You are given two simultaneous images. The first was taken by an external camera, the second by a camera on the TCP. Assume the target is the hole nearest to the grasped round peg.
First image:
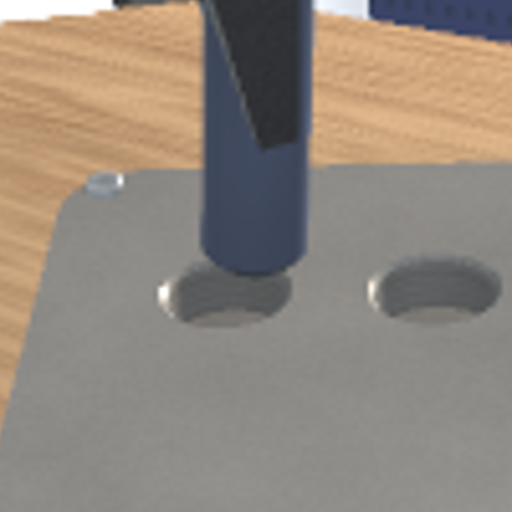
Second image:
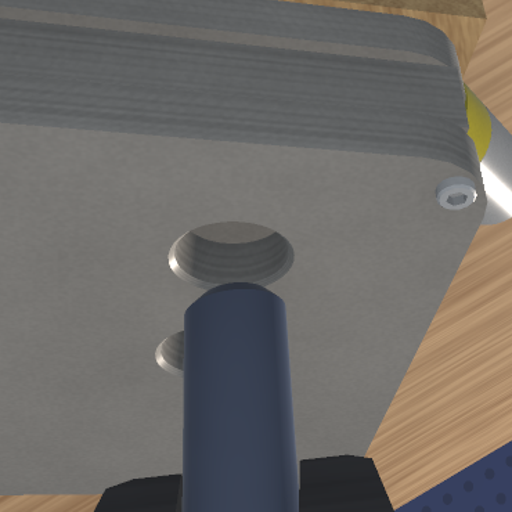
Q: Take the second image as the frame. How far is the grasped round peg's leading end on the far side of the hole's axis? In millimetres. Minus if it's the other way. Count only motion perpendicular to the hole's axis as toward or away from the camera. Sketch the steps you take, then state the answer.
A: The second image: tip at [235, 299], hole at [232, 258]
The first image: tip at [253, 260], hole at [226, 291]
Let g be the gap along the axis, d the offset away from the second image's camera, and s the offset to the right in the second image
s ≈ 0.6 mm
In the second image it looks 5.1 mm out along the axis: 0.84 g + 0.55 d = 5.1
In the first image it looks 3.6 mm across the axis (right is positive): 1.0 d + 0.02 s = 3.6
Solving: g = 3.7 mm, d = 3.6 mm
=> 3.6
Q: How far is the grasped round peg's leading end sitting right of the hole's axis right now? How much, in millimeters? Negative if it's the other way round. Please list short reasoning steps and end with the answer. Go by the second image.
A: Tip at [235, 299], hole at [232, 258]
Gap along the axis ≈ 3.7 mm
Pushed straight in, it lands at [236, 273]
Its miss has a component of 5.0 px right
Scale that way ≈ 7.7 px/mm
Offset = 5.0 / 7.7 = 0.6 mm
=> 0.6
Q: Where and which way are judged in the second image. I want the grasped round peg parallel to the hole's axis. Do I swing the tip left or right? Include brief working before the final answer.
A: Tip at [235, 299]
20 mm back along its center line: [240, 462]
If it were straight, that would be at [227, 458]
The difference has a component of 13.0 px right
At about 8.91 px/mm, that's 13.0 / 8.91 = 1.5 mm
Its rear end leans asin(1.5 / 20) = 4° that way, so its tip points left
=> Right
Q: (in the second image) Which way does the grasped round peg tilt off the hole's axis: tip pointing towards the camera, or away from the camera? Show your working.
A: If it were straight, the grasped round peg would be seen about 59° from end-on
It's seen about 64° from end-on
Its rear end leans 64 - 59 = 5° away from the camera, so its tip points towards the camera
=> Towards
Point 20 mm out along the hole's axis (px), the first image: [215, 146]
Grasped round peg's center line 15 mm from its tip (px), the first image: [256, 146]
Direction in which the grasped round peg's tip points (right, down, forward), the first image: [-0.03, 0.93, 0.38]
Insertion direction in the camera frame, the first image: [0.05, 0.89, 0.45]
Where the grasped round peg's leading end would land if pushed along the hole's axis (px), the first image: [255, 287]
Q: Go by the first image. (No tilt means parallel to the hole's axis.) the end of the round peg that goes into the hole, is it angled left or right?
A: left
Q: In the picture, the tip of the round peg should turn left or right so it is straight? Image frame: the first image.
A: right
